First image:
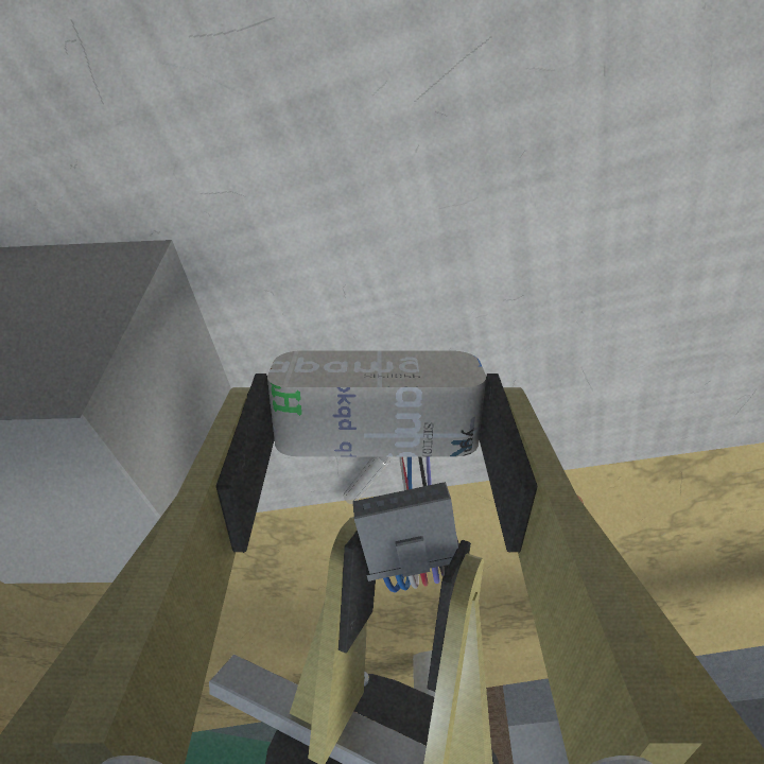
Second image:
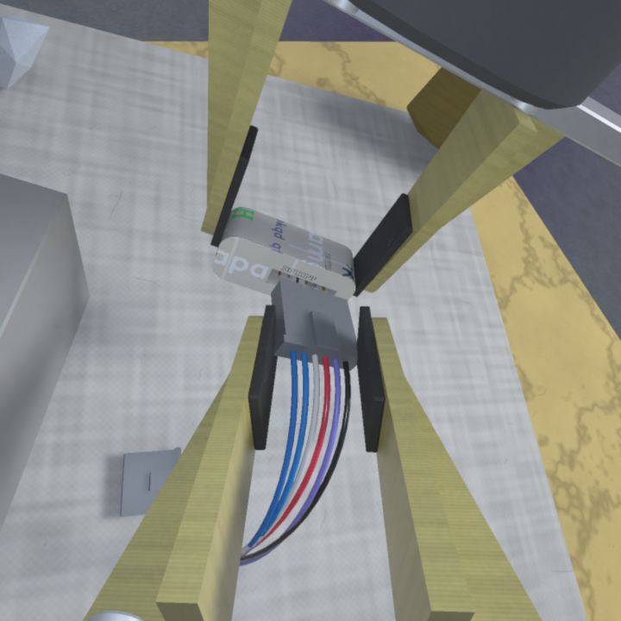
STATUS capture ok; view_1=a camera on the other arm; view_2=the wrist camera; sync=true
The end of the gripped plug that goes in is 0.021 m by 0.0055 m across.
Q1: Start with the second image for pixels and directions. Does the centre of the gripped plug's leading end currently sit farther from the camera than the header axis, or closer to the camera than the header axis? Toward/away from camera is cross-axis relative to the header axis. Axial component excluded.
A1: Closer
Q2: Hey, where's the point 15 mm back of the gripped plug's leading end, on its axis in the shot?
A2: (317, 340)
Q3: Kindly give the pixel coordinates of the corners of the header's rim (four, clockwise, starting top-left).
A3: (272, 268), (337, 291), (328, 303), (265, 282)
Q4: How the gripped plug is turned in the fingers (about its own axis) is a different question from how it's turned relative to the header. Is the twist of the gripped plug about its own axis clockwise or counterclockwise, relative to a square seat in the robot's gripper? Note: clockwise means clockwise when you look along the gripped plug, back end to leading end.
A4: Clockwise
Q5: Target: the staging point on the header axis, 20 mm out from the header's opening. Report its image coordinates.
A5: (299, 335)
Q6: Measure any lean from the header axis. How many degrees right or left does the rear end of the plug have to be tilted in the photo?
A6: 9° left.
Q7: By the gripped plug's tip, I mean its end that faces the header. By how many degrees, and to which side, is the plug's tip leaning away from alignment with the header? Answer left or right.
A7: 9 degrees, left
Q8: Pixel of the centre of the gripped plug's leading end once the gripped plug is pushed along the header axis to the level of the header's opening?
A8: (310, 267)
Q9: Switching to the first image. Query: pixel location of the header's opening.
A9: (402, 432)
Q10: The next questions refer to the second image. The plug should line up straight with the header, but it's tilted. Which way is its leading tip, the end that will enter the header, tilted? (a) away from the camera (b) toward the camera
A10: b
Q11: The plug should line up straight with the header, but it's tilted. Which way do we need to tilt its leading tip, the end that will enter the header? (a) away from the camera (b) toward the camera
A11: a
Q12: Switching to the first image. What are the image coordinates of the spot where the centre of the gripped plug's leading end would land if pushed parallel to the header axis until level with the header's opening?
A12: (401, 453)
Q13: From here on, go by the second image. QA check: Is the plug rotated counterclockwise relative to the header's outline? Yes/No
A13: No
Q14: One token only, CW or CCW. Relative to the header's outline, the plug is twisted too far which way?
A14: CW
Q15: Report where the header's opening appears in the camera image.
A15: (301, 286)
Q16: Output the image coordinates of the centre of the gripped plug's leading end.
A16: (309, 295)
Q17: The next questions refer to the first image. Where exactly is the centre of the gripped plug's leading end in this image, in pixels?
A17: (400, 499)
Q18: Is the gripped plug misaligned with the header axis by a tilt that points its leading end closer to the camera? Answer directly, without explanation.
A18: Yes
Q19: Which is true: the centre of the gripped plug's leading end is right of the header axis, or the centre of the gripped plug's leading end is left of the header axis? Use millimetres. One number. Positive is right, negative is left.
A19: -0.1
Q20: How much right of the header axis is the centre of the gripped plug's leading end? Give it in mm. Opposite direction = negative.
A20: -0.1
